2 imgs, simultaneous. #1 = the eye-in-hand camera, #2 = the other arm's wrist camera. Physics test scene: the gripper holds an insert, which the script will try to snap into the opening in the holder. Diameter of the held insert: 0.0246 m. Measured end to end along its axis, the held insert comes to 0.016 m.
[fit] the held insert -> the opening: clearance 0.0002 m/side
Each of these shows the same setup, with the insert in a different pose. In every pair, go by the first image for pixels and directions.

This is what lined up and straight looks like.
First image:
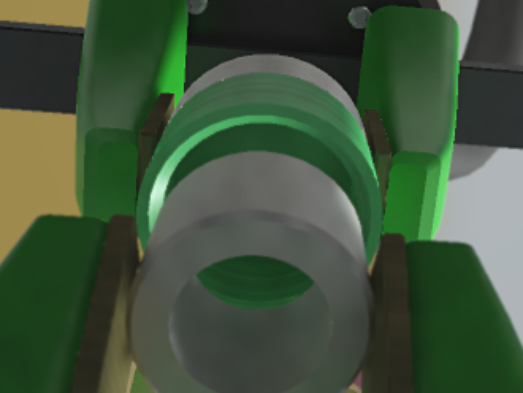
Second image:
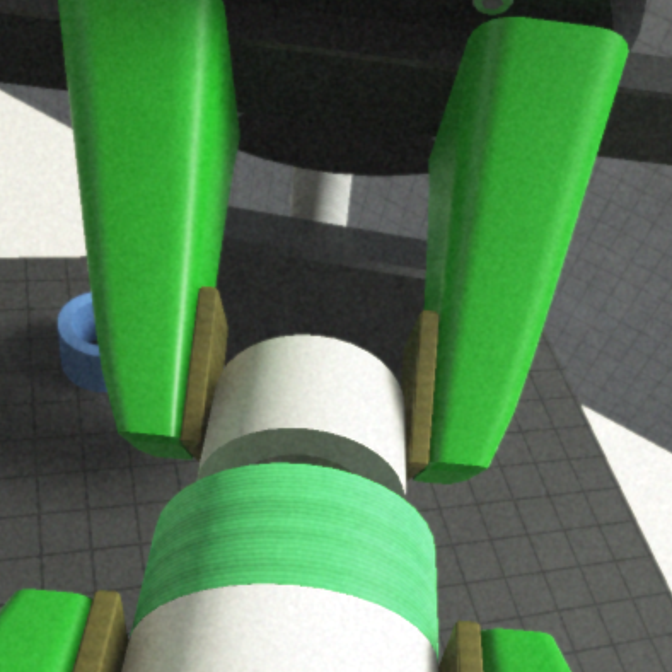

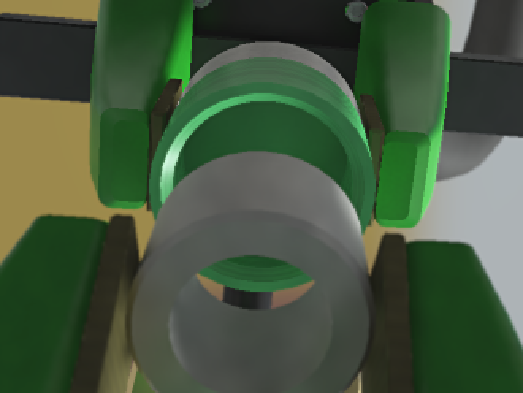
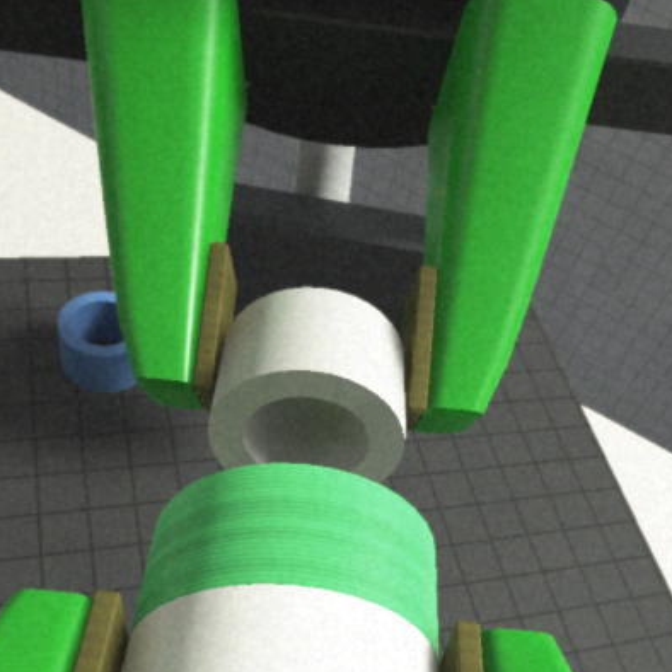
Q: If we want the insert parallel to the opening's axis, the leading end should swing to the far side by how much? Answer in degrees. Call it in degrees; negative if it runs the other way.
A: 0.3
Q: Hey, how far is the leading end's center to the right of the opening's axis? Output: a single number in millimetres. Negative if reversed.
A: 0
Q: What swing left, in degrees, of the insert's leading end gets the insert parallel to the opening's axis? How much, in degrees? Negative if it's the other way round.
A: -0.1
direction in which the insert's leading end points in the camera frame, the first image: [-0.06, -0.26, 0.96]

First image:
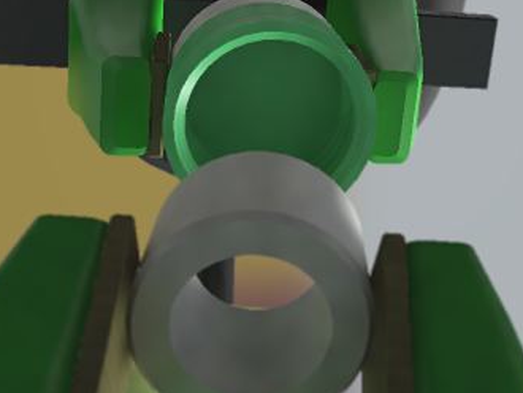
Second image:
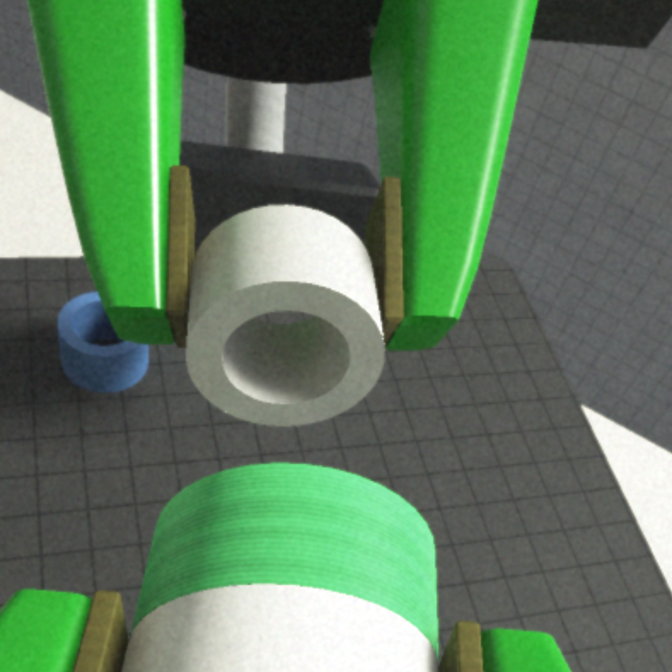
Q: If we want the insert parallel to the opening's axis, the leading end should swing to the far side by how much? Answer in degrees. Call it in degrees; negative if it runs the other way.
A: -1.5
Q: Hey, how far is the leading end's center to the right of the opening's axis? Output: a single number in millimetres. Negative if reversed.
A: -5
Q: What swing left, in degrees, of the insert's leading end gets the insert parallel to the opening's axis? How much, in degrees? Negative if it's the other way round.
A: 6.7
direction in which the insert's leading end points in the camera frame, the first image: [-0.06, -0.26, 0.96]
